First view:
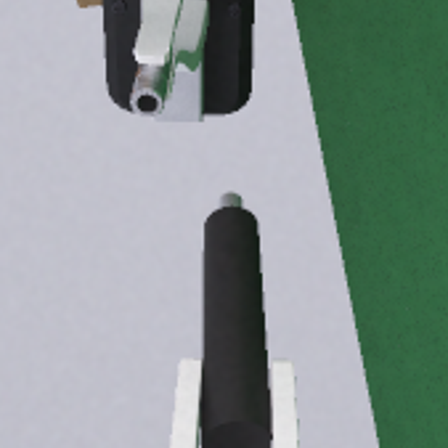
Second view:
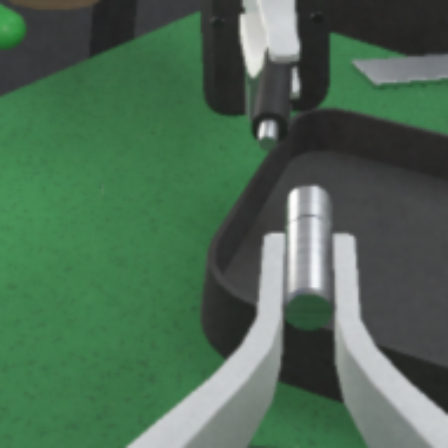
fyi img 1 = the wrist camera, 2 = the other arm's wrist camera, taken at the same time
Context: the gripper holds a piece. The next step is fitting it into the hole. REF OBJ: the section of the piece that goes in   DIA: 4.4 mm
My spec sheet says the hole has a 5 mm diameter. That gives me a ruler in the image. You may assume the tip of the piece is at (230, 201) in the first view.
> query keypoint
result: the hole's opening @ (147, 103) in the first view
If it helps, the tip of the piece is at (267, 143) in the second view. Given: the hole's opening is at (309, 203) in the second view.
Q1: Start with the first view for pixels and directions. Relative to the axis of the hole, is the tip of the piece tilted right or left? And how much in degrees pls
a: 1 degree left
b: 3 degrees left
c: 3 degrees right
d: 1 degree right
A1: b
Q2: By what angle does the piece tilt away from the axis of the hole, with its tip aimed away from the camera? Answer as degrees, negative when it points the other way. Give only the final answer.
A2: -1
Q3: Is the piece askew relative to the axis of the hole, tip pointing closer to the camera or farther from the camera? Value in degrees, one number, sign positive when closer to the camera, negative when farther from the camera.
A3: 1
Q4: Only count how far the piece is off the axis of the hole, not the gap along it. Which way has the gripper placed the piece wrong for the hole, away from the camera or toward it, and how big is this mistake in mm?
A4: Toward the camera, 13 mm.
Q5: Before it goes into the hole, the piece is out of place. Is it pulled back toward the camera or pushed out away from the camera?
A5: Pulled back
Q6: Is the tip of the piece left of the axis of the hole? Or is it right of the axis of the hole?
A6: right
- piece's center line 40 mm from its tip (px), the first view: (235, 393)
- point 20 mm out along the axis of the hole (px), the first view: (136, 154)
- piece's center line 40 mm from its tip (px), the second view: (278, 68)
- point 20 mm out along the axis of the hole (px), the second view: (309, 137)
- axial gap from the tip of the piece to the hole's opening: 48 mm
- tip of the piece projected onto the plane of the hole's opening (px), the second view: (252, 295)
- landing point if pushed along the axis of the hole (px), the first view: (236, 67)
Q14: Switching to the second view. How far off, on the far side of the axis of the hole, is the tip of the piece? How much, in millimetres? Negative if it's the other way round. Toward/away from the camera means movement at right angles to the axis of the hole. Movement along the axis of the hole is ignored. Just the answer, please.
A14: 21
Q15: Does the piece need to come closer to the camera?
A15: Yes.
